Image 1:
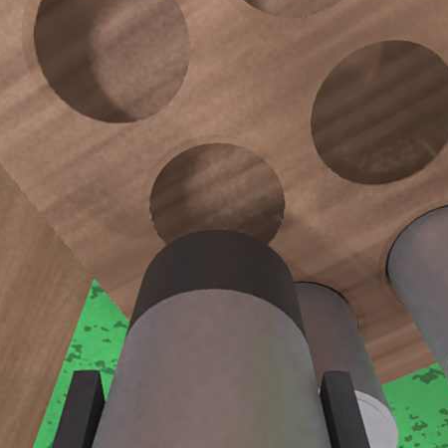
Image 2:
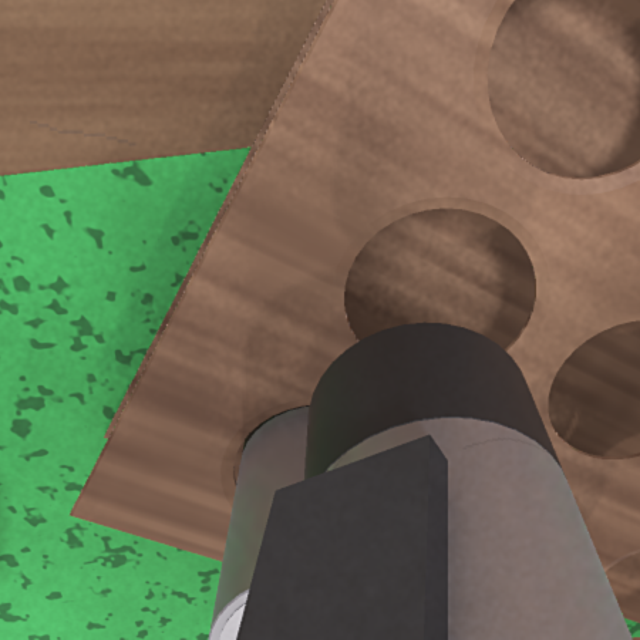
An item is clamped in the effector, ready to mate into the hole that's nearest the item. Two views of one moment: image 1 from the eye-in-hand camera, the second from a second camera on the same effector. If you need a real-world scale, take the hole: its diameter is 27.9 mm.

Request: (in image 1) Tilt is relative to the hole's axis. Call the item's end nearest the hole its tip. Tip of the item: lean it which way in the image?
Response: Left
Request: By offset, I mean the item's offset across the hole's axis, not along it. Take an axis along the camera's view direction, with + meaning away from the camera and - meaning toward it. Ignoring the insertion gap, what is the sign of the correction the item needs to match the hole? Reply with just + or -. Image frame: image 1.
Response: -
